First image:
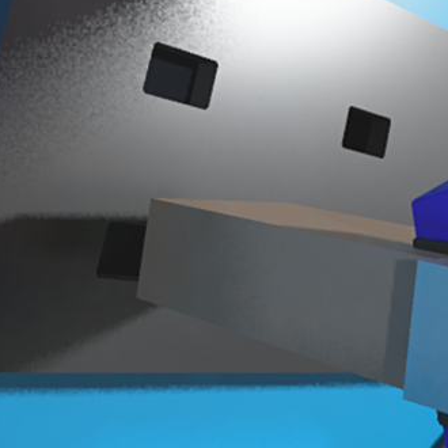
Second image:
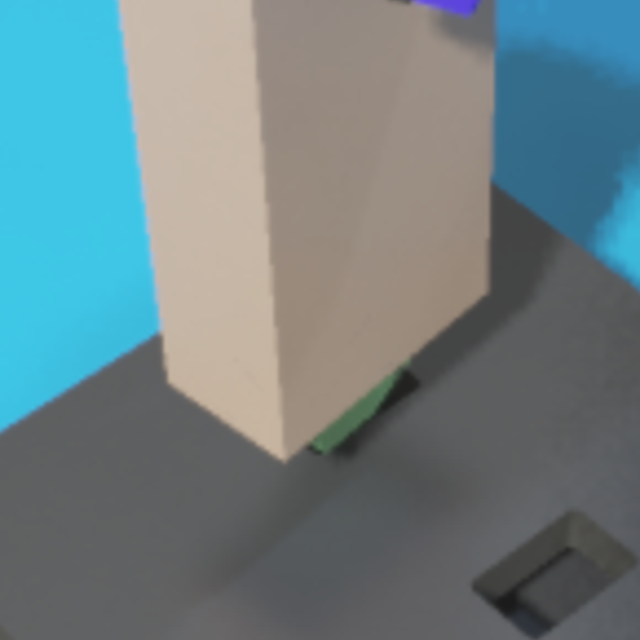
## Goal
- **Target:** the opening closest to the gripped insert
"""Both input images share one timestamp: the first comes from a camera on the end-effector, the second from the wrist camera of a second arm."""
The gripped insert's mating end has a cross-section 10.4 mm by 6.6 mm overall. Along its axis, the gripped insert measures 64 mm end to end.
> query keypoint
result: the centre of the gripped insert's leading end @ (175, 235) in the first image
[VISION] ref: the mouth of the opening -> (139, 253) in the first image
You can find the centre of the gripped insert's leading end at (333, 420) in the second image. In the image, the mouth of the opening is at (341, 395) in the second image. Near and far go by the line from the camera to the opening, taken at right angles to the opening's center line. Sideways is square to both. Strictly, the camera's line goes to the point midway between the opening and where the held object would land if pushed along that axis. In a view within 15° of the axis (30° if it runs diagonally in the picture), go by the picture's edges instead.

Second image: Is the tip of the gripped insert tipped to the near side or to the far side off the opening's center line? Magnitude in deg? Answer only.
0 deg

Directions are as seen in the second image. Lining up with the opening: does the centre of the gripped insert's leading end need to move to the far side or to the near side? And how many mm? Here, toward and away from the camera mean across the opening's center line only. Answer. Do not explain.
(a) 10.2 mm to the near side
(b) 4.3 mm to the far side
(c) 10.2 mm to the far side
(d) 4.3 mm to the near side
b

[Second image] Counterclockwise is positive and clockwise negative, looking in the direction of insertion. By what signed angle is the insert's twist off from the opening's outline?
+6°

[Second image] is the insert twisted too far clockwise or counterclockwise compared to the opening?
counterclockwise
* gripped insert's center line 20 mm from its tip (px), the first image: (281, 262)
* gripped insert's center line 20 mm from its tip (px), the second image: (324, 215)
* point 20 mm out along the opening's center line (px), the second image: (333, 193)
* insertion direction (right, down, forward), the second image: [0.01, 0.58, 0.82]
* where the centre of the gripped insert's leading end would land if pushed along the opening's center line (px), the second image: (334, 438)
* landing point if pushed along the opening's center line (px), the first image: (165, 233)

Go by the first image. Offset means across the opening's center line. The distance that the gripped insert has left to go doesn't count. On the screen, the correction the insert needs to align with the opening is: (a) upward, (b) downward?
(b) downward

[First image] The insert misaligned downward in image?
No
